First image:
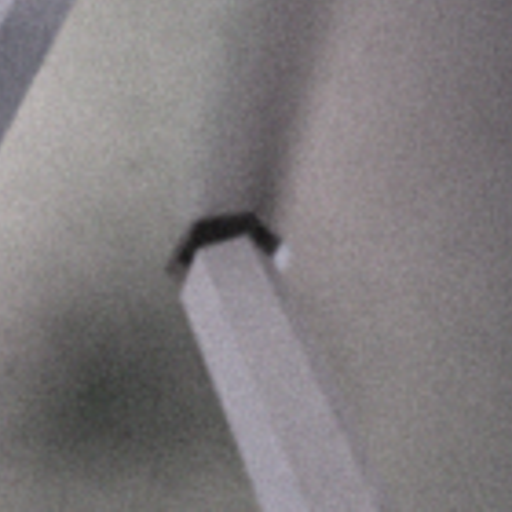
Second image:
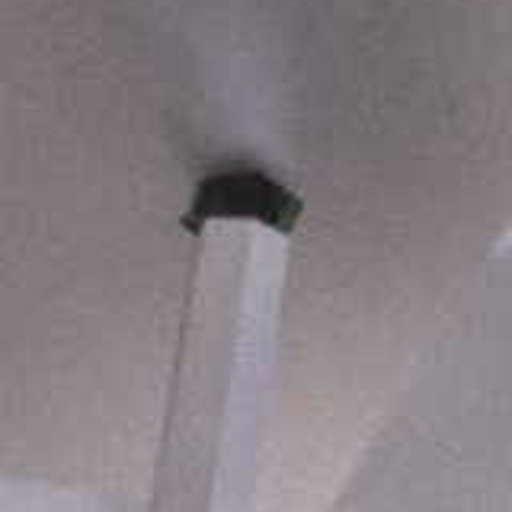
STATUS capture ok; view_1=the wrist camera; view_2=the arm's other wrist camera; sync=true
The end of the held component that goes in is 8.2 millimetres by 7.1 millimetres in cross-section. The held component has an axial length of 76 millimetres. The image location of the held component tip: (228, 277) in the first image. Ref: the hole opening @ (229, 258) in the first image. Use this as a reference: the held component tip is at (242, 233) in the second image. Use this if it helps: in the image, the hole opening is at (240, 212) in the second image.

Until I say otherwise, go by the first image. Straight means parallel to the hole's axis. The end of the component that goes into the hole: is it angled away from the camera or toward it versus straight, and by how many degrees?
Away from the camera, 15°
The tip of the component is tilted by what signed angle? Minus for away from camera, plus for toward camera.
-15°
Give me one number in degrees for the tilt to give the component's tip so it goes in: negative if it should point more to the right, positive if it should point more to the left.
-10°
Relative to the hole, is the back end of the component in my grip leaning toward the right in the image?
Yes
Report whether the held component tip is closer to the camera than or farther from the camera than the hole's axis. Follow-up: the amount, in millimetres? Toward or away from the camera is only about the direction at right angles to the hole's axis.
0.0 mm
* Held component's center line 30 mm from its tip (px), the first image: (316, 478)
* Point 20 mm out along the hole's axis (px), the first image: (238, 444)
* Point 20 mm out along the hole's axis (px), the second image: (238, 414)
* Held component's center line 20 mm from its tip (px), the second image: (206, 470)
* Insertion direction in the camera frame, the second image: [-0.01, -0.69, 0.73]
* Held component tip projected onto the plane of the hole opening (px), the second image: (243, 212)
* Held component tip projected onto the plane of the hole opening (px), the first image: (227, 258)
